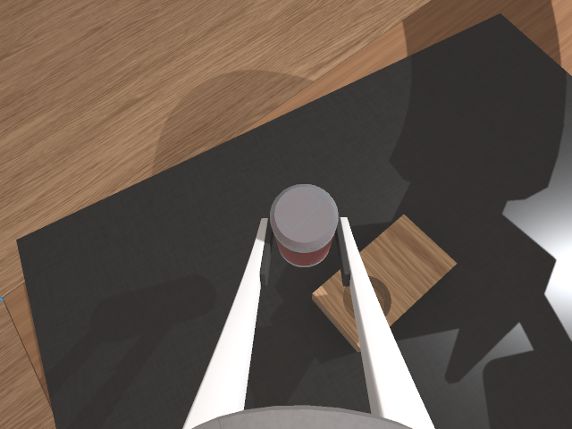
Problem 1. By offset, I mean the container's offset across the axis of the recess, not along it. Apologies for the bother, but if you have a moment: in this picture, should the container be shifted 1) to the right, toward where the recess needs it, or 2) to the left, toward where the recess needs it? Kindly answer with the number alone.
1
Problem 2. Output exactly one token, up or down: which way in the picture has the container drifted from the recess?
up
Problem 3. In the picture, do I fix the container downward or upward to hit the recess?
Fix it downward in the picture.
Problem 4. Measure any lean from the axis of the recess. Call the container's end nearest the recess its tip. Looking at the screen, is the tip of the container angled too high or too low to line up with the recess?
Too high
